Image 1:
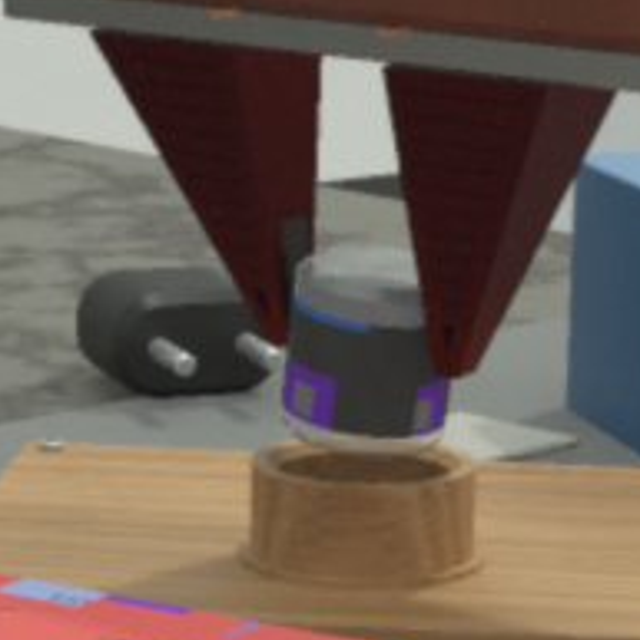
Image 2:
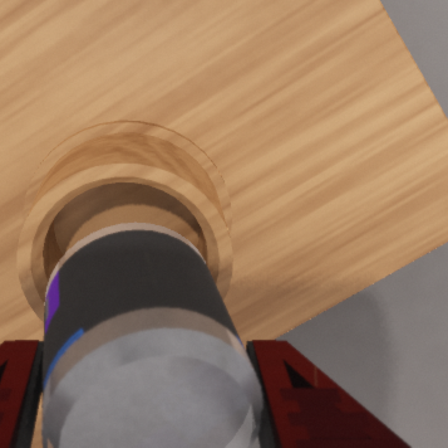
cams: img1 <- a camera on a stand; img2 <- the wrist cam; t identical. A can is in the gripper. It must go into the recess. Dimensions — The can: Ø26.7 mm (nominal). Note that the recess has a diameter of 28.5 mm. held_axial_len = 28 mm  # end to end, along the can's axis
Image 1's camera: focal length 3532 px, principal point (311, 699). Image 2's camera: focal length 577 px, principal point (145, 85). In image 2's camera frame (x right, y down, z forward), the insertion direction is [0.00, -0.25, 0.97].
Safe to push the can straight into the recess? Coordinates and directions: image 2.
No. Swing the can's rear end 9° left, pivoting on its leading end. Shift the can 0.8 mm left and 1.8 mm towards the camera. Then slide it straight in.
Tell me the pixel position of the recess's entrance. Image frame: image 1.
(363, 461)
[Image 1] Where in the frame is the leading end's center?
(360, 434)
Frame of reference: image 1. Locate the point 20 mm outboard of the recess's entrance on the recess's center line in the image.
(366, 340)
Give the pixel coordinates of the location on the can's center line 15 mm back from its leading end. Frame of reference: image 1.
(371, 346)
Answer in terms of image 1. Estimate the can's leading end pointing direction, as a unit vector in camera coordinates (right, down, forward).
[-0.12, 0.91, 0.40]
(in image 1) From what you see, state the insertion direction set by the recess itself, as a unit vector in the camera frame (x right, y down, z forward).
[-0.02, 0.96, 0.29]
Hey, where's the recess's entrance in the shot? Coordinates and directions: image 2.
(125, 264)
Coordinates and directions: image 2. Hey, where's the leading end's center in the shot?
(128, 290)
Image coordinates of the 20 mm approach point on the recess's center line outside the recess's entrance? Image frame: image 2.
(119, 345)
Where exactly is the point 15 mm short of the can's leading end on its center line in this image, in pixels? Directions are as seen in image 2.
(141, 356)
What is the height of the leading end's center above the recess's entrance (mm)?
4.8
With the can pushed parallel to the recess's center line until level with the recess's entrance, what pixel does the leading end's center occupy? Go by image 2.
(129, 274)
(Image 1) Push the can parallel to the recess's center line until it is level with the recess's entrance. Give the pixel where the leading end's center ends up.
(359, 463)
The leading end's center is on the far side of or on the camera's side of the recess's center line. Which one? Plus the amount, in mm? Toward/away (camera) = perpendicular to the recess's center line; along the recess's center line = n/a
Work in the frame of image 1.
1.9 mm to the camera's side
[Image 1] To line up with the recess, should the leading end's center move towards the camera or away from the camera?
away
